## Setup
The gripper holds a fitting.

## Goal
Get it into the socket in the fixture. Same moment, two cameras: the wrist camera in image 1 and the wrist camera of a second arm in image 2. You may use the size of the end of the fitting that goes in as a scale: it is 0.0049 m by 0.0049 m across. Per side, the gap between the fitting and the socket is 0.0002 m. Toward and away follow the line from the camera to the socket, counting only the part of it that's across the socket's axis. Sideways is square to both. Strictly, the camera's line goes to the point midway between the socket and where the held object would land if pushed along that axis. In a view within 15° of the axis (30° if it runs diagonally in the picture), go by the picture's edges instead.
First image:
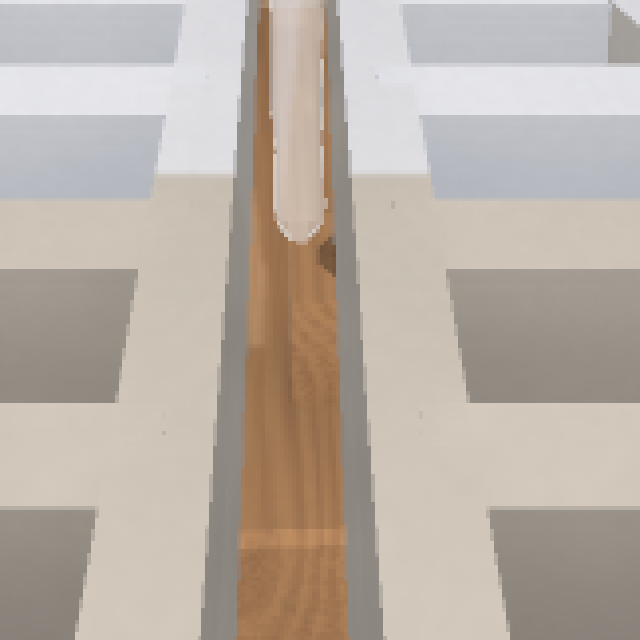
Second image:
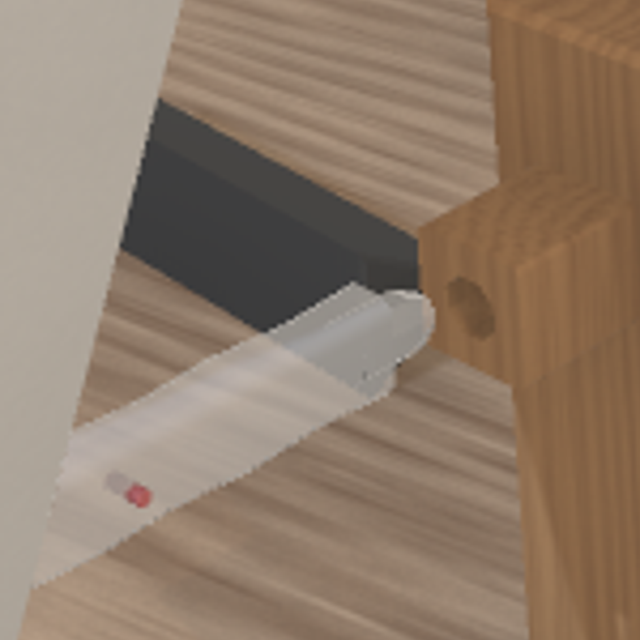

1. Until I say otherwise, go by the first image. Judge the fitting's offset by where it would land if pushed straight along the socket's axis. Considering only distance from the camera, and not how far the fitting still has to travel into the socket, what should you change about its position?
Move it farther from the camera
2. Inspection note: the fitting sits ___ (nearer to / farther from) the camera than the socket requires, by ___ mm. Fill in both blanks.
Nearer to, 6 mm
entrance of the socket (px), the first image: [343, 254]
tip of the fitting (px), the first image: [299, 230]
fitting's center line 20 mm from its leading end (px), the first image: [296, 61]
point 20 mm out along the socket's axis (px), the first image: [345, 93]
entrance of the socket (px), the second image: [470, 308]
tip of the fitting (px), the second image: [422, 310]
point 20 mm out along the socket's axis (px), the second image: [278, 418]
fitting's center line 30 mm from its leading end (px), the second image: [106, 481]
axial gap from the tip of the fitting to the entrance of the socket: 9 mm
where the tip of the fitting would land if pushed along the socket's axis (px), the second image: [509, 261]
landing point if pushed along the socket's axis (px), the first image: [299, 306]
